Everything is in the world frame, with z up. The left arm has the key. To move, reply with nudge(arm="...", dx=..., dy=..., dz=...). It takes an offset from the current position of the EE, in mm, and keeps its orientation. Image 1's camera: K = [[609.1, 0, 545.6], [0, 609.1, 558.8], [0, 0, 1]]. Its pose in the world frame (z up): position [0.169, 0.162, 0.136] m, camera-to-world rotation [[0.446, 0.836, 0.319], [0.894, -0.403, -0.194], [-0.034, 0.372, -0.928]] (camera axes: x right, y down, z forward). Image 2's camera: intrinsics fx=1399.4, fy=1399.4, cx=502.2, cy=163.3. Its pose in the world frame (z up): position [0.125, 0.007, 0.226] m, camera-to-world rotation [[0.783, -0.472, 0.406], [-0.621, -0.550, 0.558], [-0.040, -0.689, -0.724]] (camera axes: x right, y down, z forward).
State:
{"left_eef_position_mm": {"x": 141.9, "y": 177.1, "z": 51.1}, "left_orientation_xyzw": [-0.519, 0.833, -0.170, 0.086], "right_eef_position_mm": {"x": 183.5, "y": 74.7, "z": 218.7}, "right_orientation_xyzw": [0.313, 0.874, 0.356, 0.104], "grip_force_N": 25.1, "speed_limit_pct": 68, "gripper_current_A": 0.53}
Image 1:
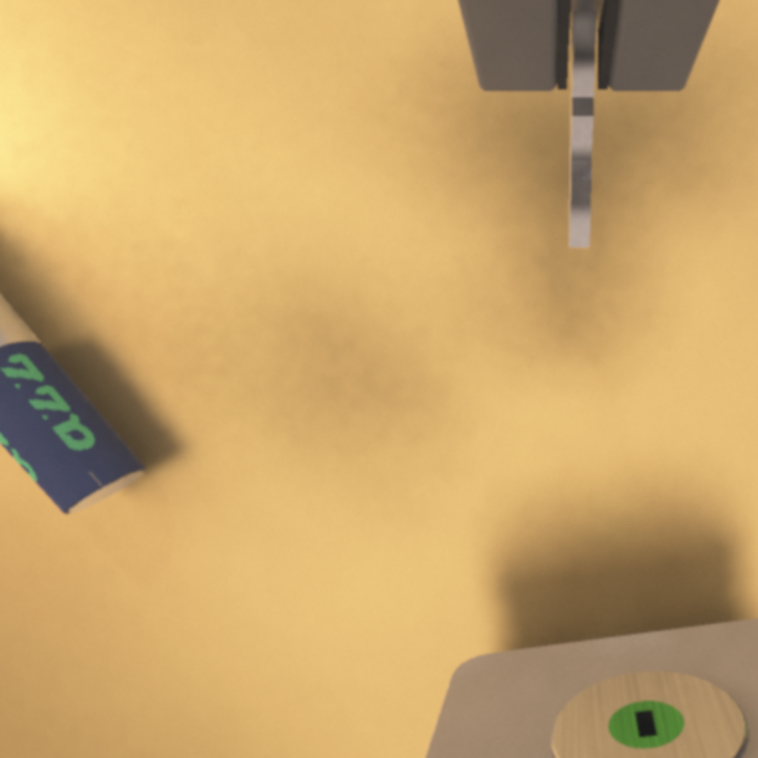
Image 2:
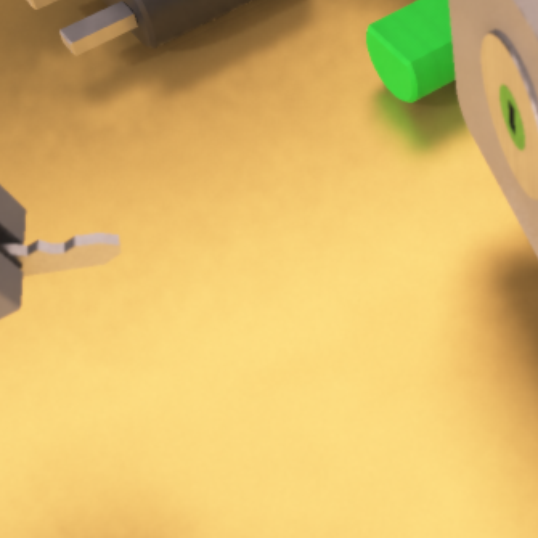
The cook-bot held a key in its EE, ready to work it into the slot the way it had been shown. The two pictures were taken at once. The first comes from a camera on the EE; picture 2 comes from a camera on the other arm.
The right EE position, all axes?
{"x": 183.5, "y": 74.7, "z": 218.7}

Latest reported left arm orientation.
[-0.519, 0.833, -0.170, 0.086]

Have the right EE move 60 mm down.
nudge(arm="right", dx=0.0, dy=0.0, dz=-60.0)
